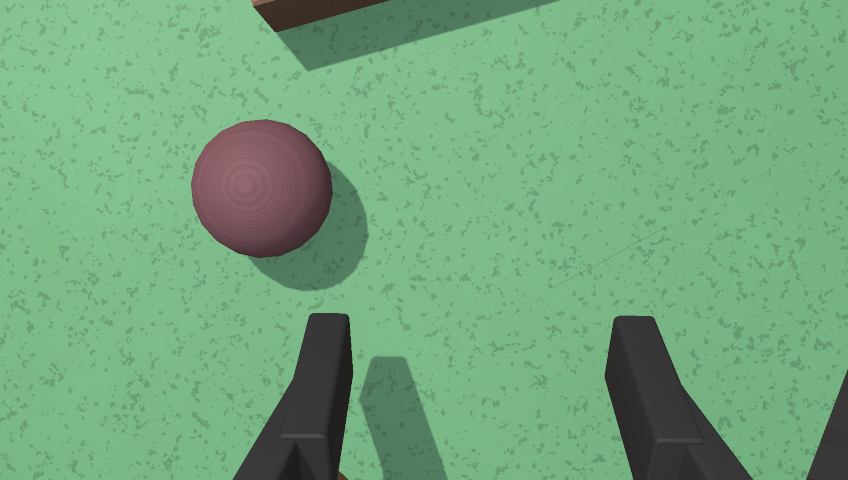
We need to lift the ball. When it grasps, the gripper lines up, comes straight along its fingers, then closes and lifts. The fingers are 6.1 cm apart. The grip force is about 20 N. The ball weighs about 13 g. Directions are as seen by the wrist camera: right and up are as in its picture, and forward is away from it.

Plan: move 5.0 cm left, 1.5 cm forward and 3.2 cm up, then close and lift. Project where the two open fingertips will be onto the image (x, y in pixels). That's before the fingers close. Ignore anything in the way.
[164, 214] and [399, 215]

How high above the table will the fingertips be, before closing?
1.2 cm

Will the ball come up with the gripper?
Yes
